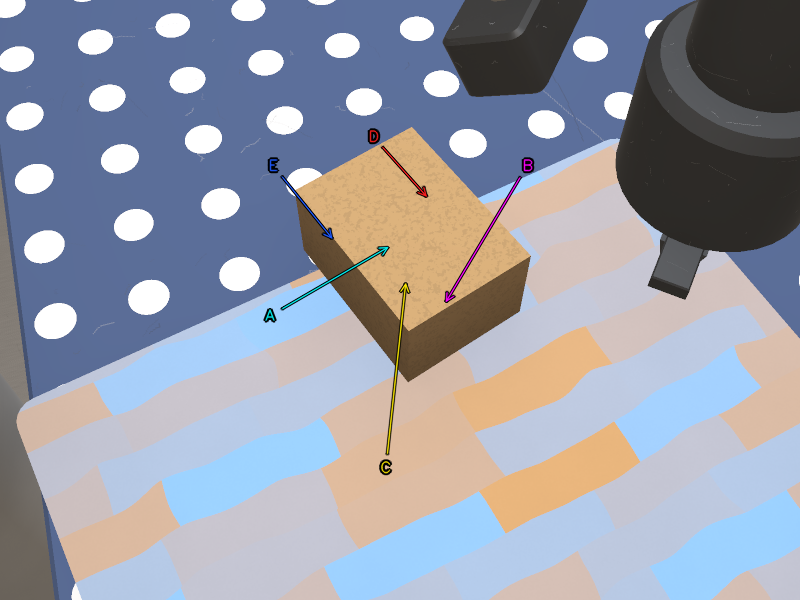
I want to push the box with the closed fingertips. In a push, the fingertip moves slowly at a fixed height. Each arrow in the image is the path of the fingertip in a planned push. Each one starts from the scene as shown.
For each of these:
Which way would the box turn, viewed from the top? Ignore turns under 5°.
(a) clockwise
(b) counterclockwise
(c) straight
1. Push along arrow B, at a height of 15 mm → a
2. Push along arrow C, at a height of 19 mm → b
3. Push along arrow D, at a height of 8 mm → a
